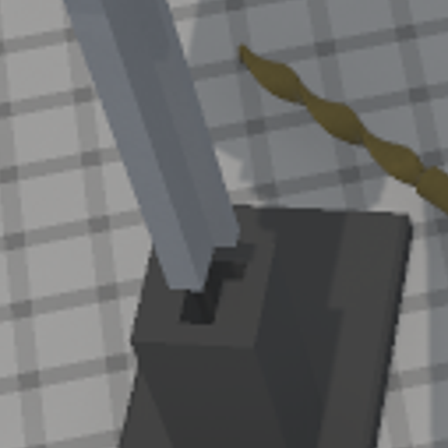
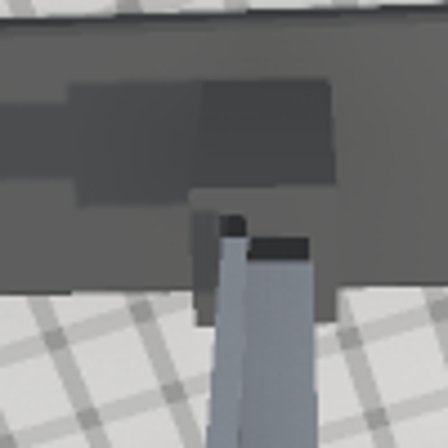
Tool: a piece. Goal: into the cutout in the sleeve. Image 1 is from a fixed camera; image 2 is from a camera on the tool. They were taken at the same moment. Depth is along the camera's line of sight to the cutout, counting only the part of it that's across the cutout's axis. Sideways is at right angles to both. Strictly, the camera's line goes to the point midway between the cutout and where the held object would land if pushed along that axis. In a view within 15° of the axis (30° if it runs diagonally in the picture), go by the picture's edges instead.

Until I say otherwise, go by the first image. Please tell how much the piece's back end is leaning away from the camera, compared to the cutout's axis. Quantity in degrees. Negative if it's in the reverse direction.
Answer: 0
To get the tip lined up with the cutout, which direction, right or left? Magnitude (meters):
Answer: left, 0.0003 m
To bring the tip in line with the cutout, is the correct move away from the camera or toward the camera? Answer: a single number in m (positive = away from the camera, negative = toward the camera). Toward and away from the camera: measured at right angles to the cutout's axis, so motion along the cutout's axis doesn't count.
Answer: +0.0006
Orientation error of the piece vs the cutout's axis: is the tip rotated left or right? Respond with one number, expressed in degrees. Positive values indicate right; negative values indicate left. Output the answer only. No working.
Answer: 0
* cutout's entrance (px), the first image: [203, 292]
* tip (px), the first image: [194, 258]
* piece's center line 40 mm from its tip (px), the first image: [116, 33]
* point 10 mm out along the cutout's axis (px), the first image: [186, 243]
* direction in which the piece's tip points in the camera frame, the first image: [0.04, 0.50, 0.86]
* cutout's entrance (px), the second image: [264, 257]
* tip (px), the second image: [266, 280]
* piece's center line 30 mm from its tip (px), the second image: [263, 412]
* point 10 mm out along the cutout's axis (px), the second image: [263, 295]
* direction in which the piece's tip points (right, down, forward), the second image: [0.06, -0.52, 0.85]
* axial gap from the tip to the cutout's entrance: 0.0075 m
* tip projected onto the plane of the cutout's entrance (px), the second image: [267, 252]
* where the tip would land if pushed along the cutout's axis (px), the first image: [207, 294]
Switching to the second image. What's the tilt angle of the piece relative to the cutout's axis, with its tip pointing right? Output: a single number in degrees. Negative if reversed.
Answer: 0
